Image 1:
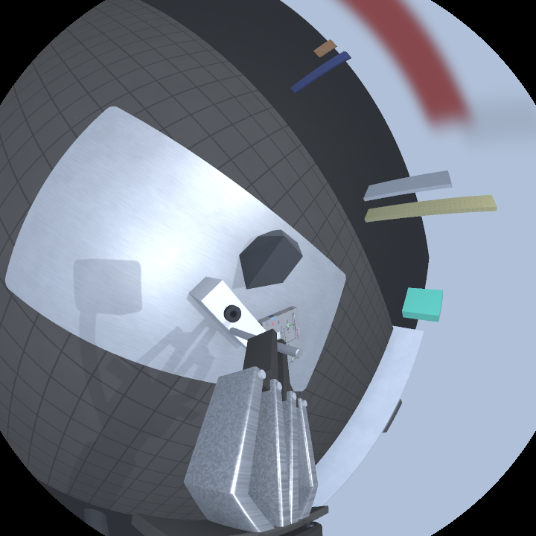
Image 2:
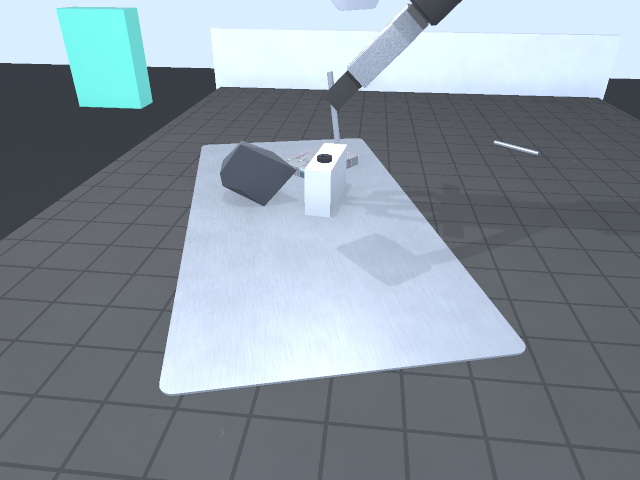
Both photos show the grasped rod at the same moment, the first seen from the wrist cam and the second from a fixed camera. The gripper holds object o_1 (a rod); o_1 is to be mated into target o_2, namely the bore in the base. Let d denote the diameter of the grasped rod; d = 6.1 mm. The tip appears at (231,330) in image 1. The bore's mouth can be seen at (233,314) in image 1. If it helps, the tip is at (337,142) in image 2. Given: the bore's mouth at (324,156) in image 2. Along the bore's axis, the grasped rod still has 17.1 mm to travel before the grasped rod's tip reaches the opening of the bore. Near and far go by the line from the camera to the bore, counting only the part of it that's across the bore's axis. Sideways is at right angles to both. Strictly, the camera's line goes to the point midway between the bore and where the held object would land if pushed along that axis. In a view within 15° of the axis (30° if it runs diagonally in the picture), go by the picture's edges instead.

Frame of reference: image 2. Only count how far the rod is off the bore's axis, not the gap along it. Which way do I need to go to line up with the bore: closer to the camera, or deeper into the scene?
Deeper into the scene.

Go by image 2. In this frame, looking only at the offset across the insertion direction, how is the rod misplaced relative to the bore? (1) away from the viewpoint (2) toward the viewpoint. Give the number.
2

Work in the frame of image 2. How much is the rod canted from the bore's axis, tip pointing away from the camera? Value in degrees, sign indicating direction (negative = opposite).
-4

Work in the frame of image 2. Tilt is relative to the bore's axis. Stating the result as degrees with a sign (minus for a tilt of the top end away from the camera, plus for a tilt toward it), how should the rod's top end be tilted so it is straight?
+4°

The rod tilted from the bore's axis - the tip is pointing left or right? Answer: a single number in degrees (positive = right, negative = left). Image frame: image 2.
8

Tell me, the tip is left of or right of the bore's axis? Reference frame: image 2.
right
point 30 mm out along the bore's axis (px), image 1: (248,322)
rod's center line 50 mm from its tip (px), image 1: (271,344)
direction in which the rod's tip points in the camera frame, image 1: [-0.68, 0.04, 0.73]
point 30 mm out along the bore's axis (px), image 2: (324,130)
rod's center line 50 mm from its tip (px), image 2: (332,95)
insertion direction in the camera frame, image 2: [-0.01, 0.87, 0.49]
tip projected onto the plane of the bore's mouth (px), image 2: (337,157)
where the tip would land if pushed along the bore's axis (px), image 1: (224,325)

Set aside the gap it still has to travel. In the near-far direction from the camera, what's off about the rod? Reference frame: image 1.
It's too near the camera.

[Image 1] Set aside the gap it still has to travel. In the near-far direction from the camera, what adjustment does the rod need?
Move it farther from the camera.

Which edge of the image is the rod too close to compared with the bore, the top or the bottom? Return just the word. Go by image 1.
bottom

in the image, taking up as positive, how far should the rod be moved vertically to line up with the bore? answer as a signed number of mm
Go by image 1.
+13.9 mm
